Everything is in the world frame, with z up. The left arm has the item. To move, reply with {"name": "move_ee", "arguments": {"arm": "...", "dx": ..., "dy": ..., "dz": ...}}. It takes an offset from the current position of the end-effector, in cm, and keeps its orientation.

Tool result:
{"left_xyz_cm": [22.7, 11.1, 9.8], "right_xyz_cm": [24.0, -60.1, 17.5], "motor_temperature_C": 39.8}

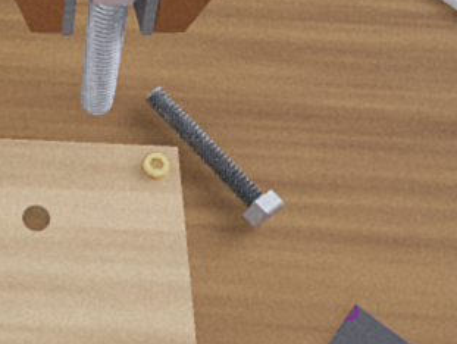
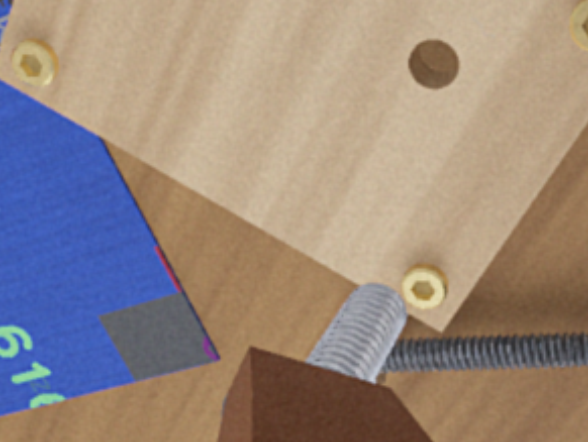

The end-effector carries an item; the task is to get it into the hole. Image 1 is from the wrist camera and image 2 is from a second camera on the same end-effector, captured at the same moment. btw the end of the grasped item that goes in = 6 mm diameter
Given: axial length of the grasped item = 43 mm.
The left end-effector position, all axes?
[22.7, 11.1, 9.8]
